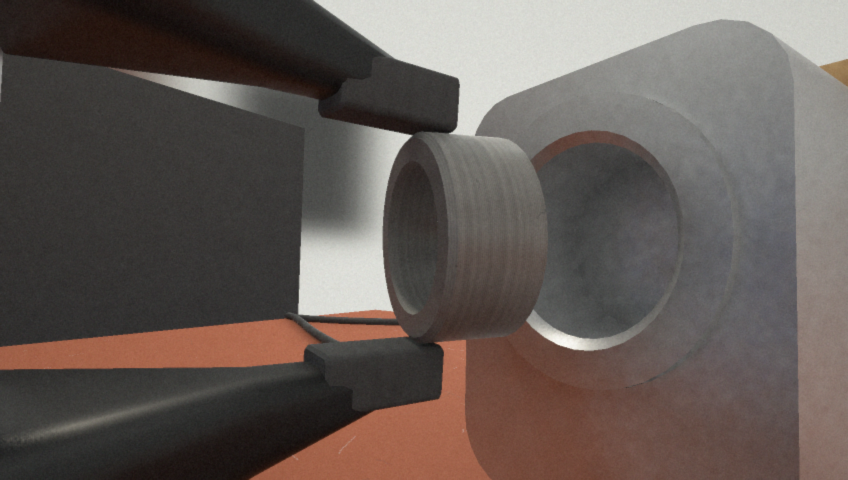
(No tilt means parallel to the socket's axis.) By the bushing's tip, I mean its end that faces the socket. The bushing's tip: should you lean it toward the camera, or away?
away
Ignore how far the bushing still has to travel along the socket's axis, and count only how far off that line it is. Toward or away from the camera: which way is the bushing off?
Away from the camera
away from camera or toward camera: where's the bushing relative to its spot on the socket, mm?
away from camera, 5.9 mm
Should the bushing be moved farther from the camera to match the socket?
No
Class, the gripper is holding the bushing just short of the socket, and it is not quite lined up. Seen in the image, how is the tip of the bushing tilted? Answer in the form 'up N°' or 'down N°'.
up 3°
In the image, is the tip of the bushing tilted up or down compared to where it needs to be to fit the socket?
up
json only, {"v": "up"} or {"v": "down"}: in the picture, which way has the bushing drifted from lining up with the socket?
{"v": "down"}
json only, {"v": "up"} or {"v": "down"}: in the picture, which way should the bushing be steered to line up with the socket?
{"v": "up"}
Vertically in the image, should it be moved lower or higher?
Higher
